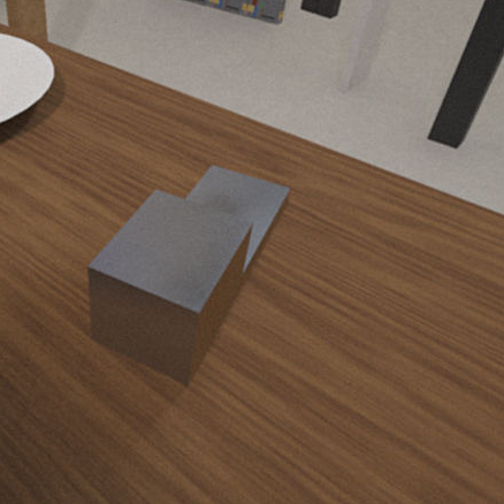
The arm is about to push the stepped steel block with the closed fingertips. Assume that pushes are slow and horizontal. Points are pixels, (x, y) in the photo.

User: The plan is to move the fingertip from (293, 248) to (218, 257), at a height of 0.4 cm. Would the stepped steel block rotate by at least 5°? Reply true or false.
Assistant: true

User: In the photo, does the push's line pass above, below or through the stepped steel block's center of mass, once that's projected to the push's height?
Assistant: Above it

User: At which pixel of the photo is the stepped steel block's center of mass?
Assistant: (188, 261)
